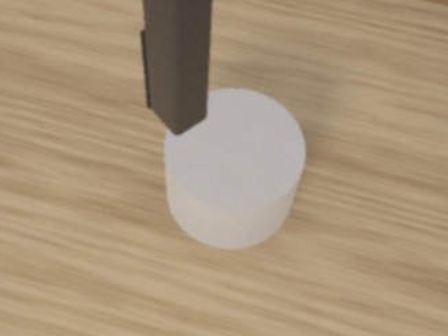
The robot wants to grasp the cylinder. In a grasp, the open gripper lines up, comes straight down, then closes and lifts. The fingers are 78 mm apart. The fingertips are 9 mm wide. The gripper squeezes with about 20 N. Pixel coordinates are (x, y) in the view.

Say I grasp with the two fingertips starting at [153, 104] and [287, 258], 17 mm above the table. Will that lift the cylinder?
Yes.
